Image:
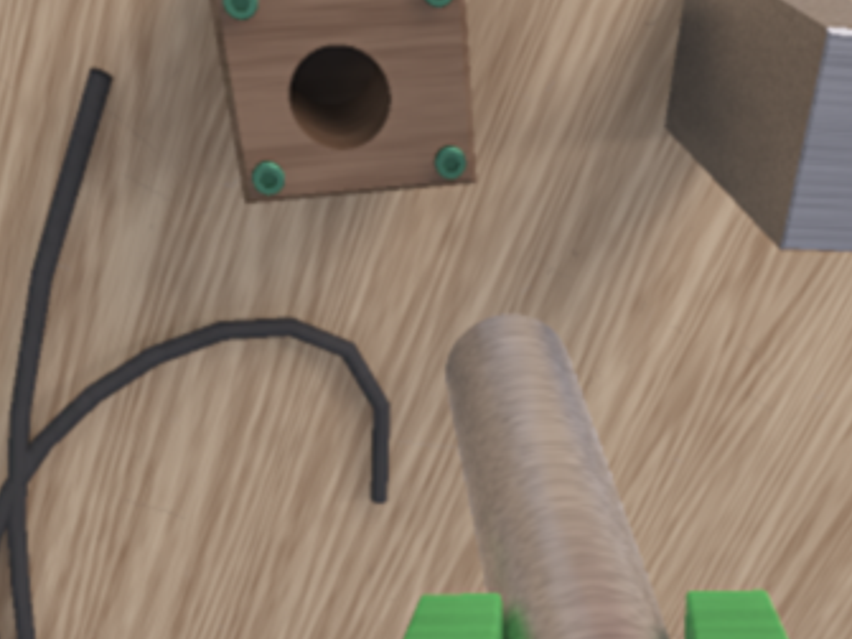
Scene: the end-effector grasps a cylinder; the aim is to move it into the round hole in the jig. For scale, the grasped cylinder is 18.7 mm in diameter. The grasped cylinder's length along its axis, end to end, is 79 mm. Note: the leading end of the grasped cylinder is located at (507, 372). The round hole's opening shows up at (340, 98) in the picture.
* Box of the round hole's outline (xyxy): [288, 44, 391, 149]
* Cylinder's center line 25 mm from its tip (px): (532, 462)
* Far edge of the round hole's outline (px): (358, 146)
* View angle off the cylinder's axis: 29 degrees
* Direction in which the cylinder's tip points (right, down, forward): [-0.18, -0.63, 0.76]
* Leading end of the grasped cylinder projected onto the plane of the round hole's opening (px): (425, 174)

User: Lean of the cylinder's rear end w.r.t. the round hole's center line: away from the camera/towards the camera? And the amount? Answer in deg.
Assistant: 1 degree away

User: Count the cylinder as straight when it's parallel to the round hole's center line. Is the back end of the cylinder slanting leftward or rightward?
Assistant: It slants leftward.

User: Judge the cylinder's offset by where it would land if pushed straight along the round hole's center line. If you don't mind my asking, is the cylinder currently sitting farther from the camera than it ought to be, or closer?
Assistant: farther

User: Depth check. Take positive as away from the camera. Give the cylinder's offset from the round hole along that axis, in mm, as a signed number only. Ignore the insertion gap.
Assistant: +19.4
